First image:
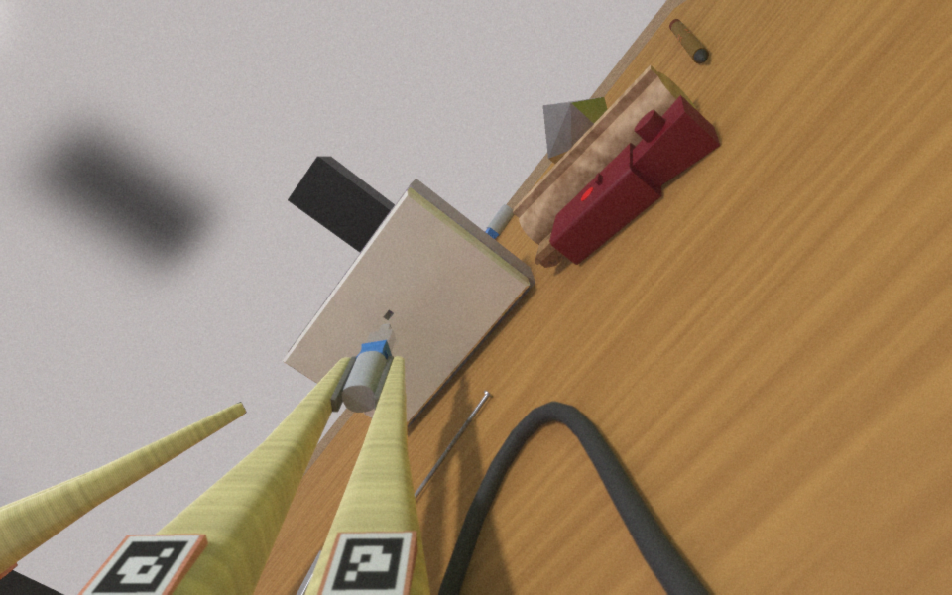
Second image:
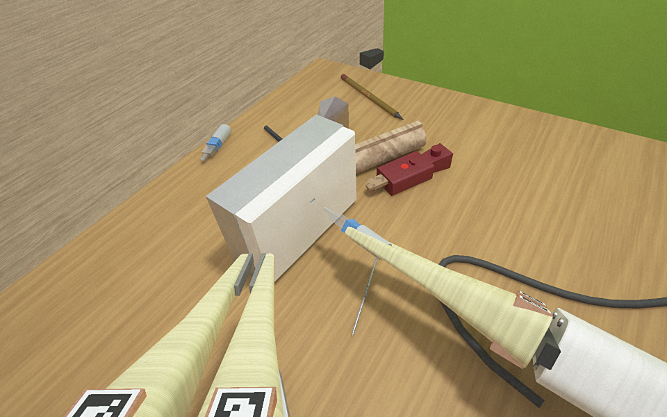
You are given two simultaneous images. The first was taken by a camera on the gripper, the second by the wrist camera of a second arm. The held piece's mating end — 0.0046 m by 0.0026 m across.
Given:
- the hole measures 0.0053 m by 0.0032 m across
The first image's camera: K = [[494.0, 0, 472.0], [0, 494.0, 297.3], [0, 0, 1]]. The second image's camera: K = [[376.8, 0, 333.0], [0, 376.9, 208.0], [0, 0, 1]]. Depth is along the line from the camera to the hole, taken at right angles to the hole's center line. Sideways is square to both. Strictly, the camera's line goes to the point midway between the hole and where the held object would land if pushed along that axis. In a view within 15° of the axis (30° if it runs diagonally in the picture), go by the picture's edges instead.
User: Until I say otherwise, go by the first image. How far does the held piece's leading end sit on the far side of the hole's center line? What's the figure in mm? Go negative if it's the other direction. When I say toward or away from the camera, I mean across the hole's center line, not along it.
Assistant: +0.2
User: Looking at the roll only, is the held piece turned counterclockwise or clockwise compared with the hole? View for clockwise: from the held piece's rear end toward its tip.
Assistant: Clockwise
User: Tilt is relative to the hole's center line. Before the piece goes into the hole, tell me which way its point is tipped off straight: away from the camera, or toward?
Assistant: Toward
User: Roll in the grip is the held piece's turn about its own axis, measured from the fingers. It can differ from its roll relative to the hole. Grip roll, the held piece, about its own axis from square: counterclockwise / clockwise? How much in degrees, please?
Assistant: Unclear from this view: somewhere between 3° counterclockwise and 31° counterclockwise. I'd look again from closer, or from another side.
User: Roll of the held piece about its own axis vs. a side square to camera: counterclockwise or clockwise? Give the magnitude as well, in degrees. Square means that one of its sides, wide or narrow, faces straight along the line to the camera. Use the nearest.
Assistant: Hard to tell from this view: somewhere between 11° counterclockwise and 39° counterclockwise. A closer look or another angle would help.
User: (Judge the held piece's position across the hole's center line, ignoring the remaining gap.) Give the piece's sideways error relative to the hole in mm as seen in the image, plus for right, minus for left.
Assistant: +1.1 mm
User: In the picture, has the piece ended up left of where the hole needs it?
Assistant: No
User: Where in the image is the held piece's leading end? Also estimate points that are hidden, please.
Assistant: (386, 325)
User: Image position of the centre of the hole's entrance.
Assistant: (388, 315)
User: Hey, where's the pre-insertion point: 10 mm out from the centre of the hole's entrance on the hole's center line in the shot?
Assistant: (385, 323)
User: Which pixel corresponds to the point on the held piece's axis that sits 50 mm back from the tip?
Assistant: (363, 387)
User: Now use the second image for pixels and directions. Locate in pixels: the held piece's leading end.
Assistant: (324, 208)
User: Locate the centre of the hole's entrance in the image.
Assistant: (312, 201)
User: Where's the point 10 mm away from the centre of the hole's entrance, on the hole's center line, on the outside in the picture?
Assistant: (323, 206)
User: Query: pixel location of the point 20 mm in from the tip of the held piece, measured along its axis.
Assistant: (344, 222)
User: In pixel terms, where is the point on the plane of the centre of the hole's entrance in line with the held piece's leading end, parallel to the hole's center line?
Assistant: (312, 202)
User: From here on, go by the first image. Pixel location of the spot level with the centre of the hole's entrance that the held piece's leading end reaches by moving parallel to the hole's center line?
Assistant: (390, 316)
